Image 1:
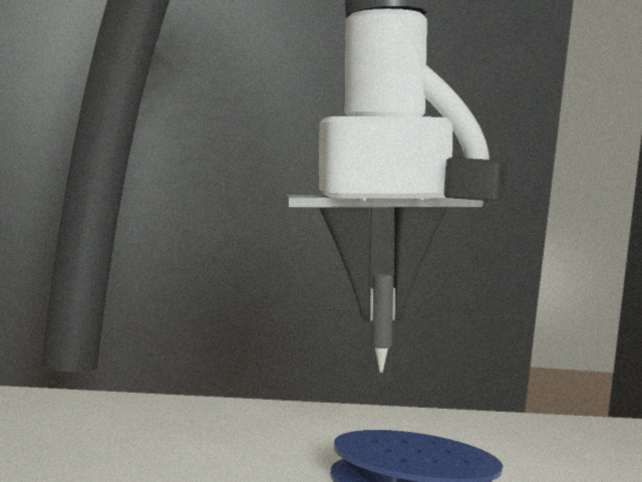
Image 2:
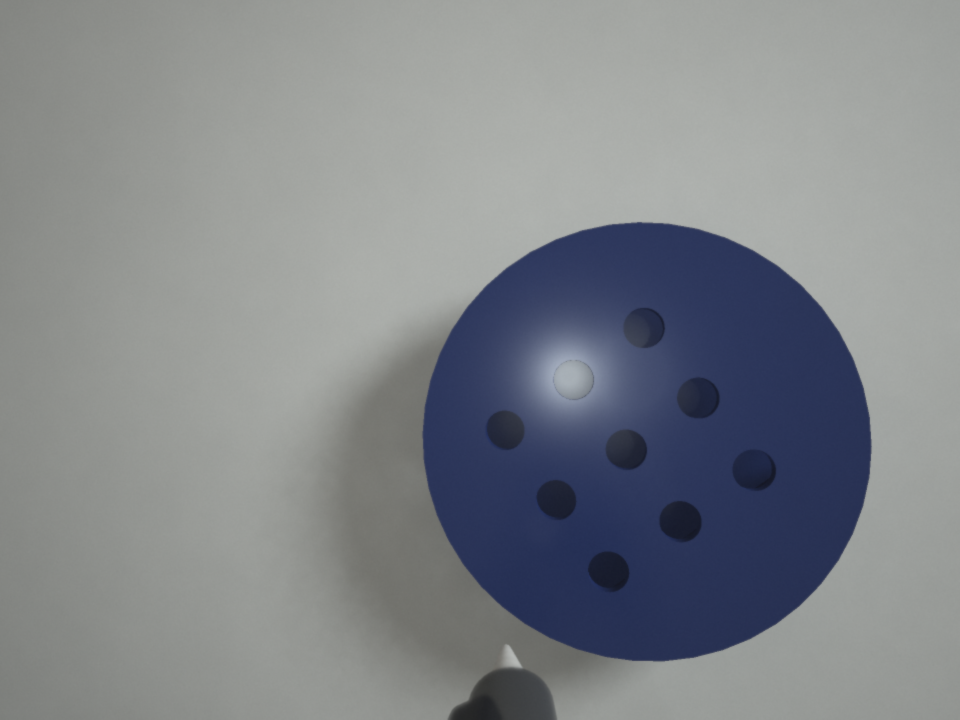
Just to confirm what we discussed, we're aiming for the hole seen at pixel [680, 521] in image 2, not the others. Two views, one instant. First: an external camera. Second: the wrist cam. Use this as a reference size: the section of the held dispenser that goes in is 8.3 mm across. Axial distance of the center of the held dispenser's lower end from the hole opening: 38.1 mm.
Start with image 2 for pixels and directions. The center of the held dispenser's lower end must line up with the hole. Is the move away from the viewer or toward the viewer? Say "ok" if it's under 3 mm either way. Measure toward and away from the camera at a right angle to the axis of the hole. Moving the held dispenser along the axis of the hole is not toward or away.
Toward
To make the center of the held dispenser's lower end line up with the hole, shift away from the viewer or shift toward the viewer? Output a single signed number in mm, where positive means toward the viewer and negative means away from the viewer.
7.6
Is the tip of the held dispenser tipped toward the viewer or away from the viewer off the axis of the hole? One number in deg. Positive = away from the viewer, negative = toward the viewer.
-5.5
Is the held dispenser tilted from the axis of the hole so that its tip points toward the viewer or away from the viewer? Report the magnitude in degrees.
5.5 degrees toward
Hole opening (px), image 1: [384, 449]
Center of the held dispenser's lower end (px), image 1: [381, 371]
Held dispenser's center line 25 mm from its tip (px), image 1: [381, 332]
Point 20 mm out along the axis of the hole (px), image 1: [388, 414]
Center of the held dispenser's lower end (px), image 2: [505, 649]
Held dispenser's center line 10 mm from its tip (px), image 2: [508, 682]
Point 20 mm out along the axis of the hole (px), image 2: [698, 545]
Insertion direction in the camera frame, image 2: [0.14, 0.02, 0.99]
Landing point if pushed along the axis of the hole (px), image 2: [522, 578]
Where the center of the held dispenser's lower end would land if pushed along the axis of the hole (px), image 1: [374, 433]
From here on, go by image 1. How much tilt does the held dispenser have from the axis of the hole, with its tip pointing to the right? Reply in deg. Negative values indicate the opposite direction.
5.6
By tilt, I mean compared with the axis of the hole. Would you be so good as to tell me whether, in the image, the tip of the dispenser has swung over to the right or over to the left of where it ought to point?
It has swung 5.6° over to the right.
